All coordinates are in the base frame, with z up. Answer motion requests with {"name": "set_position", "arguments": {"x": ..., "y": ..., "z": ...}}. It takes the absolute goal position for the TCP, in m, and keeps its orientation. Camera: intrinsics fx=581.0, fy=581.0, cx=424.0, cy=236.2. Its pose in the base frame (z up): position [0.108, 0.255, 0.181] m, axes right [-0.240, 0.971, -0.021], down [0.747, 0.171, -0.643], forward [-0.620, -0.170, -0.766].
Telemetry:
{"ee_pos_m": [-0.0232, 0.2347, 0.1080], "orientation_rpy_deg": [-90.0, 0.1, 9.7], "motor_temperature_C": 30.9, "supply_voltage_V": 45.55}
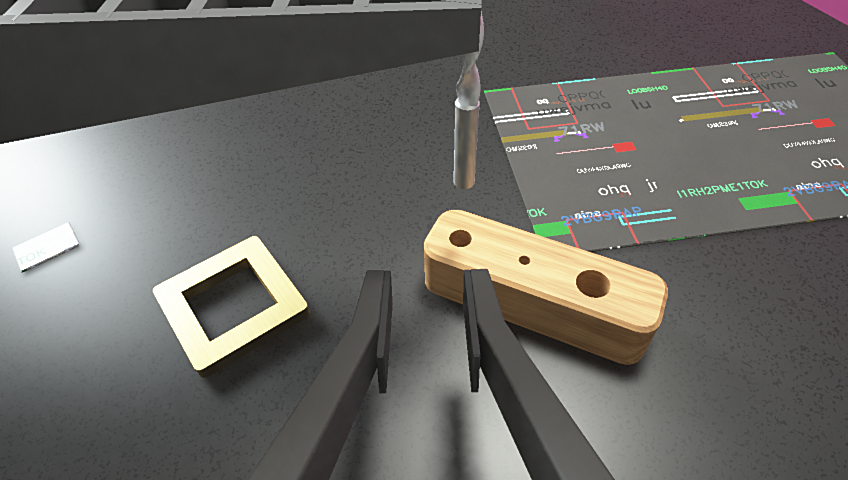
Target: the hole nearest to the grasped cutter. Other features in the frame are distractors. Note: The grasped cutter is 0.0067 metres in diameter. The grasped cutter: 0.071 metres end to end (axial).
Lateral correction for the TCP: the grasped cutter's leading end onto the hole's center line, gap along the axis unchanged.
{"name": "set_position", "arguments": {"x": -0.0232, "y": 0.2343, "z": 0.1080}}
